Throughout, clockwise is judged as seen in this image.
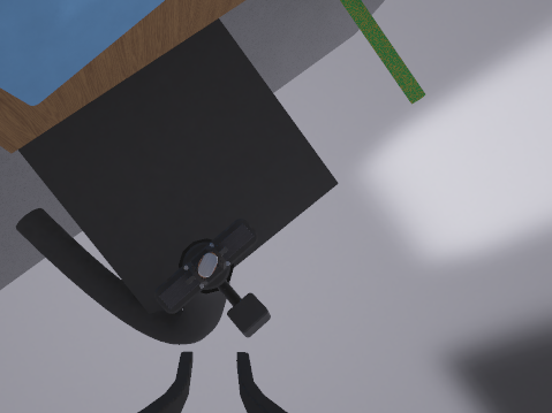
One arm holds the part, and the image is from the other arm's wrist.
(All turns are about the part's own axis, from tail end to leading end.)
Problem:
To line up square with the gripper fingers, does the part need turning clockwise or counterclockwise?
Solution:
Clockwise
